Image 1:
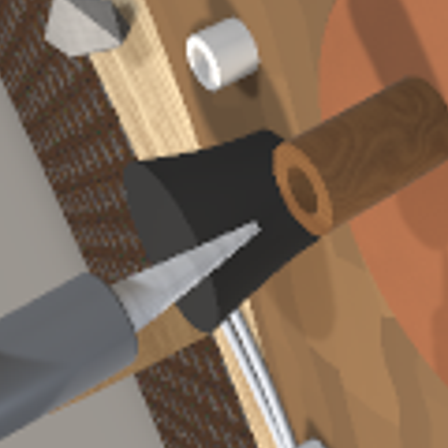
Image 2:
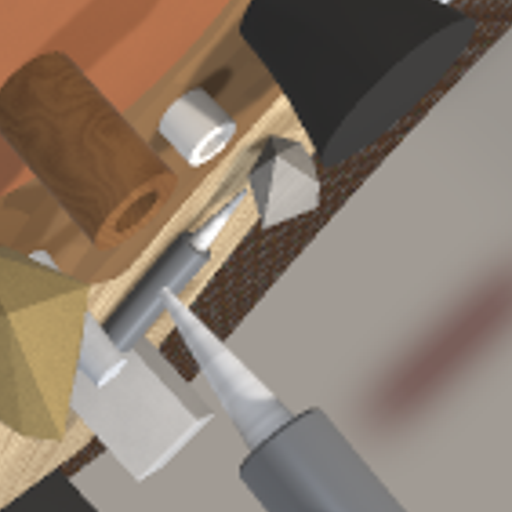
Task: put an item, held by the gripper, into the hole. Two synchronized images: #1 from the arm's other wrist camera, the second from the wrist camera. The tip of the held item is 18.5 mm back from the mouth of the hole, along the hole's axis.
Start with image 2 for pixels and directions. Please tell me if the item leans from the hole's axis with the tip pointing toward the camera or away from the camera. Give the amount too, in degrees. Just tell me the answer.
away, 9 degrees
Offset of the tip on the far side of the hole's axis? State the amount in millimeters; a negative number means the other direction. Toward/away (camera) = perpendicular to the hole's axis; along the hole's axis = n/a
-8.6
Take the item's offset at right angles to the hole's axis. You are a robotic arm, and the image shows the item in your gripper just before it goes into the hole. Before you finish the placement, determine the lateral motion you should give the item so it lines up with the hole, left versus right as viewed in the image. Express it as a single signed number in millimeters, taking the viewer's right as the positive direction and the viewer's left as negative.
+6.7 mm
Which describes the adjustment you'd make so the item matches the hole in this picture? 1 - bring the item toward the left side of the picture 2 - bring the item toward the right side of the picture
2
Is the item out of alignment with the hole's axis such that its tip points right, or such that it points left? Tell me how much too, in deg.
right, 5 degrees
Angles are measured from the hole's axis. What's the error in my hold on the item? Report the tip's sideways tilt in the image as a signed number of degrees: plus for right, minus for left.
5°
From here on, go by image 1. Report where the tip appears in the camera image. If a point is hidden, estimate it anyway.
x=255, y=227
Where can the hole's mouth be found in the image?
x=302, y=190
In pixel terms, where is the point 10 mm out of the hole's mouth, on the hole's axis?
x=266, y=209
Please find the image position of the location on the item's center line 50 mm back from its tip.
x=52, y=349
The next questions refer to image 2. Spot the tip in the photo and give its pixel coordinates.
x=162, y=290
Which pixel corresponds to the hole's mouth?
x=136, y=211
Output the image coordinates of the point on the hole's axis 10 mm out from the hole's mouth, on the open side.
x=167, y=245
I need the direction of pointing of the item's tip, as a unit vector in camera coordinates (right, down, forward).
[-0.64, -0.76, 0.11]
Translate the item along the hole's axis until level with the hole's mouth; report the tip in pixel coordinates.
x=103, y=224
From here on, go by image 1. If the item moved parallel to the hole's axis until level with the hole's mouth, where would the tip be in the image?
x=325, y=188
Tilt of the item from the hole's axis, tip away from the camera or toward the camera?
away
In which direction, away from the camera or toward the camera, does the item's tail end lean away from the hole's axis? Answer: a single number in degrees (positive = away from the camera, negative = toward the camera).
-10
